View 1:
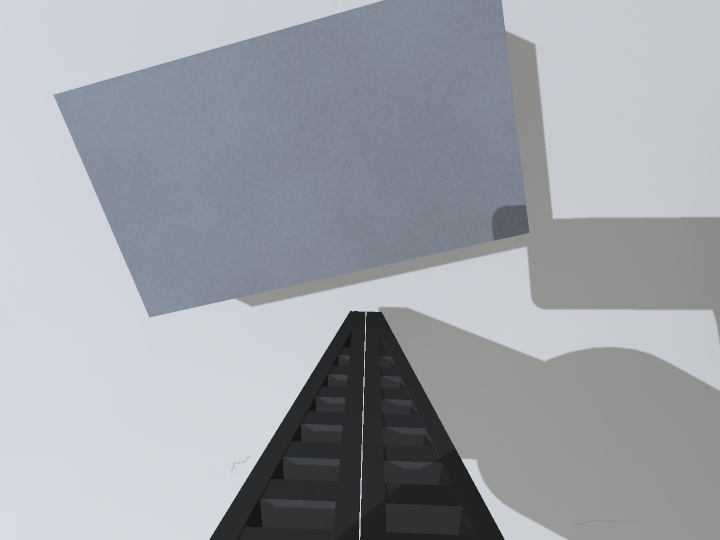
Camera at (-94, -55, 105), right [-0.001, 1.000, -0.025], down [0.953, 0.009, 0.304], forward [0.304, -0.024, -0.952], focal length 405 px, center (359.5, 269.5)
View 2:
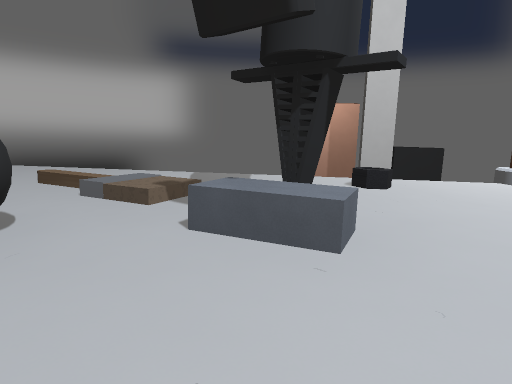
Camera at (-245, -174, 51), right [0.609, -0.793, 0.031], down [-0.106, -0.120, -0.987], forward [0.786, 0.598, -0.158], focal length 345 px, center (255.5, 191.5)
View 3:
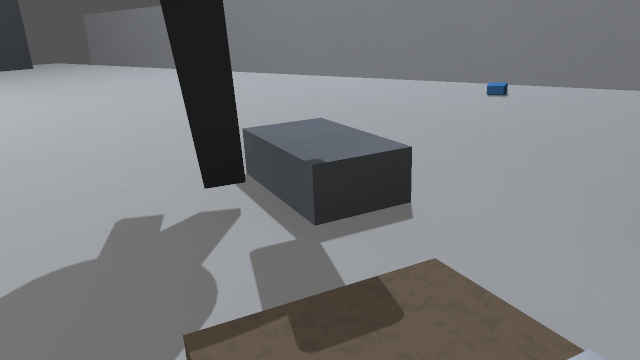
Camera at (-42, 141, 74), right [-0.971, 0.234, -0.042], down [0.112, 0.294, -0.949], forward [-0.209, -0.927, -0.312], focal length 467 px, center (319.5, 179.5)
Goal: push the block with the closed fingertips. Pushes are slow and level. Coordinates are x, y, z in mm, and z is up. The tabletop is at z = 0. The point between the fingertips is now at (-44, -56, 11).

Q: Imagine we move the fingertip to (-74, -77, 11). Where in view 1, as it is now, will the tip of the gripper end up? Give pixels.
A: (280, 228)

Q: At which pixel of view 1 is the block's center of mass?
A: (309, 162)

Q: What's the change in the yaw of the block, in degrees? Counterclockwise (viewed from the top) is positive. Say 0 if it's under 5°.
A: -20
